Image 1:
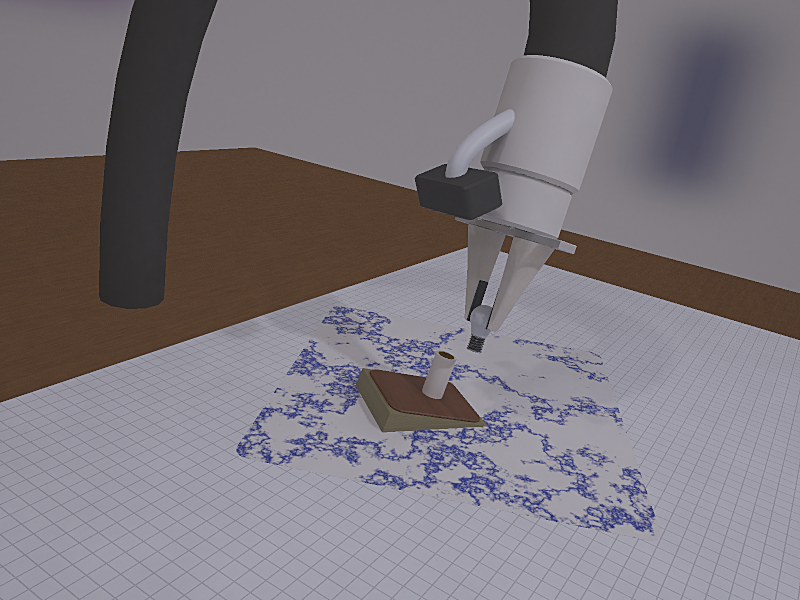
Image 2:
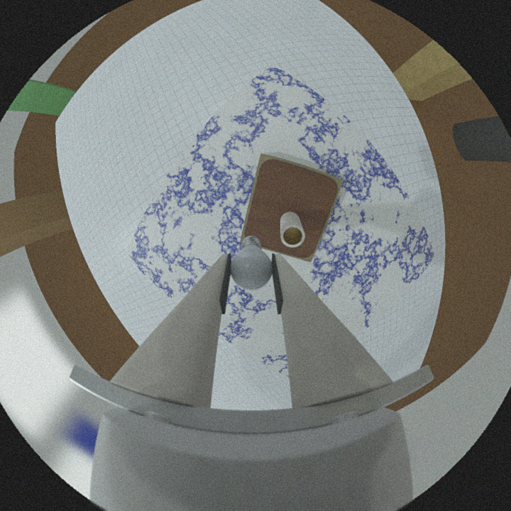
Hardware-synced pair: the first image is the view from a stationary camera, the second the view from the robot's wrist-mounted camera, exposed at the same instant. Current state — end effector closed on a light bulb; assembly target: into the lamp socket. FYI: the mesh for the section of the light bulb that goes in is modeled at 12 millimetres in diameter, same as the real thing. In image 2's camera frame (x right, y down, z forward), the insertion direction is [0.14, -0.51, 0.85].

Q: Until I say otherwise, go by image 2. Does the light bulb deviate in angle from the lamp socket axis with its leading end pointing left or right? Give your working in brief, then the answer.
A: Leading end at [251, 244]
30 mm back along its center line: [251, 275]
If it were straight, that would be at [242, 271]
The difference has a component of 9.2 px right
At about 2.12 px/mm, that's 9.2 / 2.12 = 4.3 mm
Its rear end leans asin(4.3 / 30) = 8° that way, so its leading end points left
So: left
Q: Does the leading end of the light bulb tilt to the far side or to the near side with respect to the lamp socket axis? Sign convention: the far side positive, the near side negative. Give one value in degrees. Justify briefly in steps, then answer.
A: If it were straight, the light bulb would be seen about 26° from end-on
It's seen about 29° from end-on
Its rear end leans 29 - 26 = 3° to the far side, so its leading end points to the near side
So: -3
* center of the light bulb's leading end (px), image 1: [473, 350]
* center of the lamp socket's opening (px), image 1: [446, 355]
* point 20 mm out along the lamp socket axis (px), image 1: [454, 332]
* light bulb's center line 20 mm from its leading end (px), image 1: [482, 325]
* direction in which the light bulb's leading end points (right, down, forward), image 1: [-0.29, 0.95, 0.11]
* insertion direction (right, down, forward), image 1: [-0.32, 0.91, 0.27]
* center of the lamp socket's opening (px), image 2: [292, 236]
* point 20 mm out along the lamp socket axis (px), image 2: [294, 249]
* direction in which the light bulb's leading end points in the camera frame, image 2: [0.00, -0.57, 0.82]
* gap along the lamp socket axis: 17.4 mm
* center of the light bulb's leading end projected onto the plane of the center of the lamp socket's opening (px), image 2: [255, 233]
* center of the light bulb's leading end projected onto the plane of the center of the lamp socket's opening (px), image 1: [465, 371]
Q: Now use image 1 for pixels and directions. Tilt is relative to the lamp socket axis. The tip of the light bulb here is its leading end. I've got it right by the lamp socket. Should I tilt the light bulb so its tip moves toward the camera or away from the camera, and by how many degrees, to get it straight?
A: Tip away from the camera, 9°
